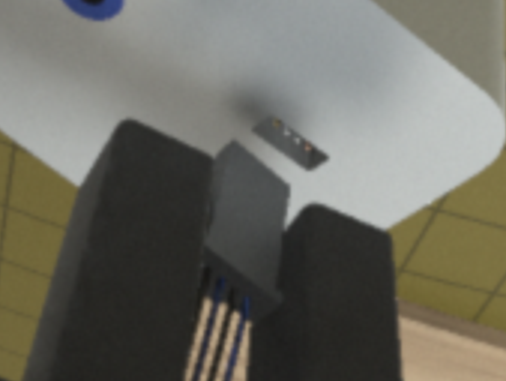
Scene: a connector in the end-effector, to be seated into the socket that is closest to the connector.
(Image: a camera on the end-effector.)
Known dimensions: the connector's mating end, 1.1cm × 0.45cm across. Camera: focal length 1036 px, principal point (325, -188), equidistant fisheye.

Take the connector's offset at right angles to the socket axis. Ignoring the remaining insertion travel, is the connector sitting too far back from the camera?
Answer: Yes.
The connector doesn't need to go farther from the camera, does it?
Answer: No, it doesn't.
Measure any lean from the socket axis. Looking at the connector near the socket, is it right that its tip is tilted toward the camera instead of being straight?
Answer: No
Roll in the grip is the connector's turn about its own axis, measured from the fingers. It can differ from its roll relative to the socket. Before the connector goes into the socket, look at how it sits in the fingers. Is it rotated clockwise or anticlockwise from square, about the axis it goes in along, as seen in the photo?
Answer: It's rotated clockwise from square.
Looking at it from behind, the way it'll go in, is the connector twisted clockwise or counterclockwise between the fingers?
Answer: clockwise
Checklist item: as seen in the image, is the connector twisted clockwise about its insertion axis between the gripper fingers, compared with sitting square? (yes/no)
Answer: Yes
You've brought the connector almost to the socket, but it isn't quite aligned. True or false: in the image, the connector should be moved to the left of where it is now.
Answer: False
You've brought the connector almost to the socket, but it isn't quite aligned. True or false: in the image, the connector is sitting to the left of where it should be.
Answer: True
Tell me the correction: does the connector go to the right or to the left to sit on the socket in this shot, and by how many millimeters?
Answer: To the right, 4.3 millimeters
